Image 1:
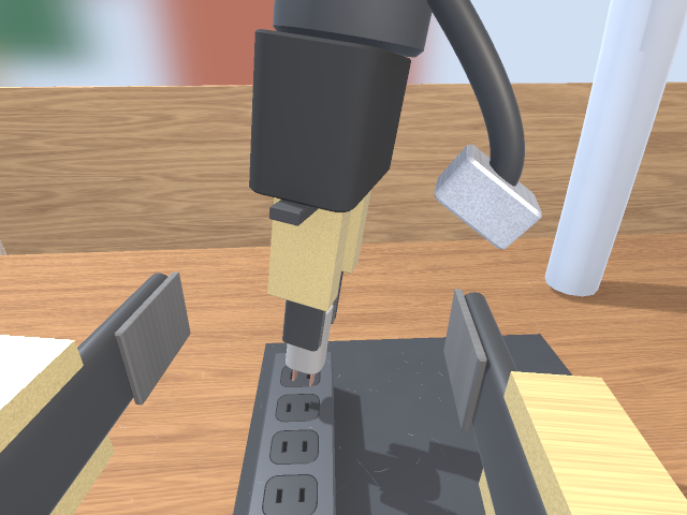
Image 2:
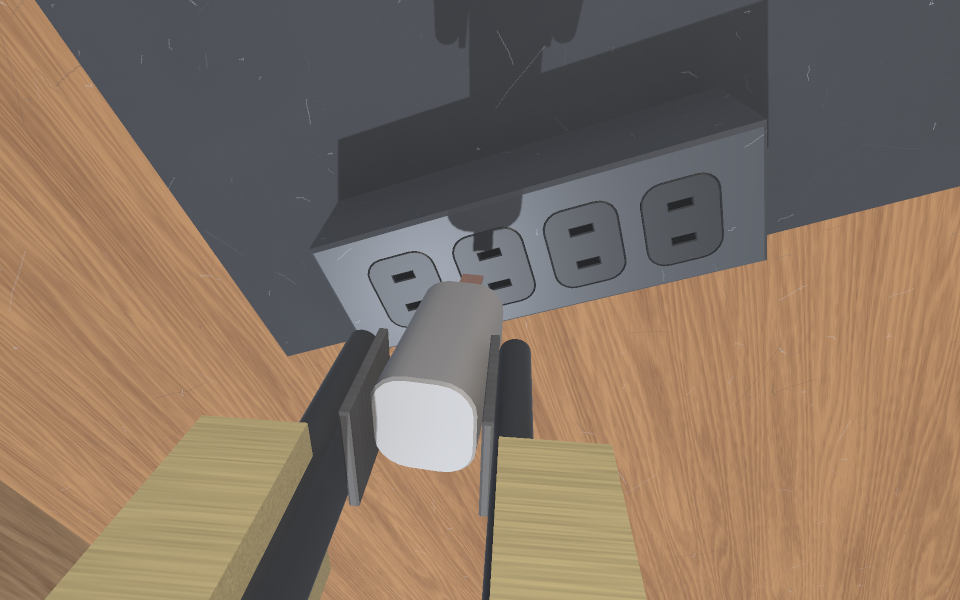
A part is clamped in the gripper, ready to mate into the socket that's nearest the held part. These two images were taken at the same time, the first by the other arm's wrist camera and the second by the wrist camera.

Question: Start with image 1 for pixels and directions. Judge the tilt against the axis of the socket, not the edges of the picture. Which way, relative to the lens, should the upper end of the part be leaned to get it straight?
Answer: Toward the lens
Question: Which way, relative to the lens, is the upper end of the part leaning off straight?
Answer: Away from the lens
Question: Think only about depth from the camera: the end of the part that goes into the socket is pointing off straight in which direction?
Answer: Toward the camera
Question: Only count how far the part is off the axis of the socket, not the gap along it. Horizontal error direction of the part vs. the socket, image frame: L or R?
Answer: R
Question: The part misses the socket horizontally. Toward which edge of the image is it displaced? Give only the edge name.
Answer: right
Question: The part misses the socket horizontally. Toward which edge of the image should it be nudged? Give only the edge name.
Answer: left
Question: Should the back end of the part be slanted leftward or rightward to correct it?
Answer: It should be slanted leftward.
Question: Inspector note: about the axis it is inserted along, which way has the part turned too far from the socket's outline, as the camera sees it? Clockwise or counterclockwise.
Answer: clockwise
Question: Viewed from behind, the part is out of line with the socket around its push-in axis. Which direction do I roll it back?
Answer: Counterclockwise
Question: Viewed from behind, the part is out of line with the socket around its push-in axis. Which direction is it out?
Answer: Clockwise
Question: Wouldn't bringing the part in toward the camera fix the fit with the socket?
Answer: Yes
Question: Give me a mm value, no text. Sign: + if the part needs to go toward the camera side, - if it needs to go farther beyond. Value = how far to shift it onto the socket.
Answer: 5
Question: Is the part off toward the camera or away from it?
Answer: away
